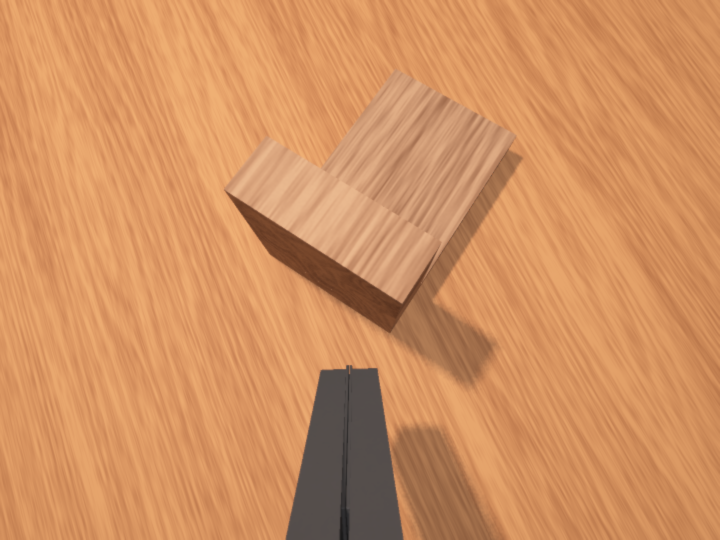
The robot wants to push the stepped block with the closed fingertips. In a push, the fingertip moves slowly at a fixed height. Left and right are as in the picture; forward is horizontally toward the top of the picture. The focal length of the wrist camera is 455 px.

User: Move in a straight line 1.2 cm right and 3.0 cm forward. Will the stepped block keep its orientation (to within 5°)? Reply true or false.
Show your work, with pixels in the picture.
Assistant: The push goes from (350, 384) to (393, 275).
In the picture, it goes mostly up.
The center of mass is at (370, 214). Projected to the push's height, it's at (371, 182).
The push's line passes right of the center of mass.
Pushing up, right of the center of mass, turns it counterclockwise.
Answer: false

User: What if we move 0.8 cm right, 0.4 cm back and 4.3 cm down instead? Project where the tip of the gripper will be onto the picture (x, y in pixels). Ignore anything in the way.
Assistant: (376, 398)
